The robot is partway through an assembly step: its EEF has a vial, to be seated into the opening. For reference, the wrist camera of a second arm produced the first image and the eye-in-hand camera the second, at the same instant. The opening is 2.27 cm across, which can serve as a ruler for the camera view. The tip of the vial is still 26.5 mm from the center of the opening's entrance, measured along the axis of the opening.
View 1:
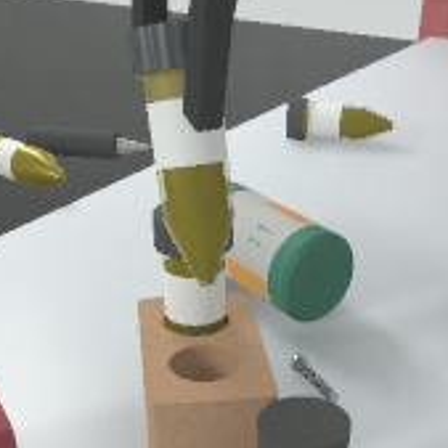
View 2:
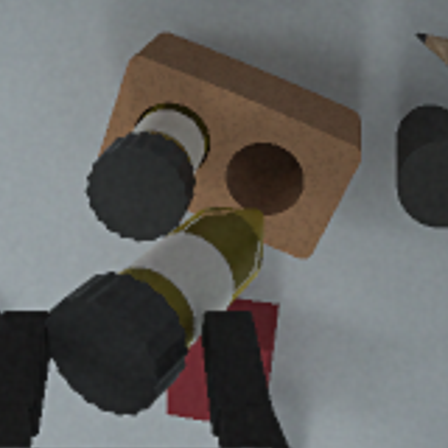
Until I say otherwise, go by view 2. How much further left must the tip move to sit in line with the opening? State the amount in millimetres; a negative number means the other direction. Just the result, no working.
0

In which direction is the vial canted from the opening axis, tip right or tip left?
right

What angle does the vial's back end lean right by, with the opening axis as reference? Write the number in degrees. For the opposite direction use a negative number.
-17

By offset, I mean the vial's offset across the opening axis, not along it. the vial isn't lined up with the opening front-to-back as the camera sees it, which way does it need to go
back, away from the camera

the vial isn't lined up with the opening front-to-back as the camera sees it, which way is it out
forward, toward the camera
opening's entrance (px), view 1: (204, 362)
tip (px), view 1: (207, 284)
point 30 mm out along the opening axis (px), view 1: (202, 272)
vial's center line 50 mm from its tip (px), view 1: (183, 97)
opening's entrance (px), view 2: (264, 179)
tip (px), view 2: (255, 218)
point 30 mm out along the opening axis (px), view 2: (250, 228)
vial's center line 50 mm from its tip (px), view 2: (148, 315)
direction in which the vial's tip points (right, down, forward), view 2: [0.55, -0.42, 0.73]
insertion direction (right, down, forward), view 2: [0.27, -0.49, 0.83]
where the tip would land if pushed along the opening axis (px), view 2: (267, 175)
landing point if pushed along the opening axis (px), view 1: (209, 362)
